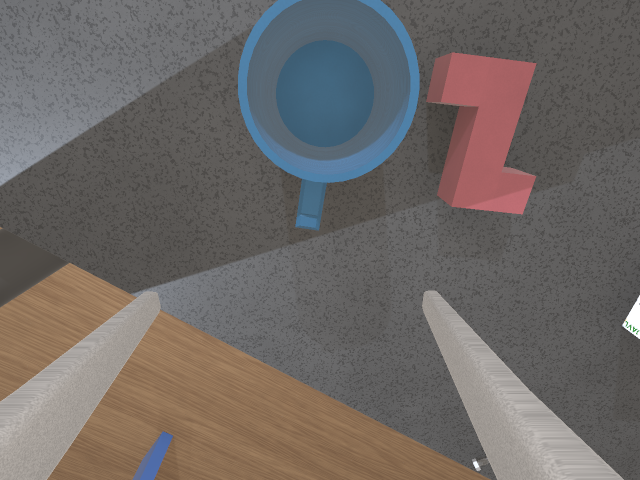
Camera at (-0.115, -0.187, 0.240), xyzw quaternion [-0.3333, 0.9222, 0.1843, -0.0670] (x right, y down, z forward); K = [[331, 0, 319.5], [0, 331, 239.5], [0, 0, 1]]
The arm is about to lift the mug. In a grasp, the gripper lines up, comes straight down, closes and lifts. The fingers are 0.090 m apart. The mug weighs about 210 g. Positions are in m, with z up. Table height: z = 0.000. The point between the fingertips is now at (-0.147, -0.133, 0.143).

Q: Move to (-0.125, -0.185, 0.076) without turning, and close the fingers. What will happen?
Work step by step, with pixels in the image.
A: Open fingertips: (237, 122) and (430, 121)
Their height above the table: 0.076 m
Way in: clear.
The fingers overlap it by 0.022 m from their tips.
Width at the pads: 0.068 m
Once gripped, the pads press on it about 10° from head-on.
Weight: about 210 g
Center of mass: (324, 108), 0.006 m horizontally from the middle of where it's gripped
The pads can hold that.
Answer: It's held firmly, and lifts cleanly.
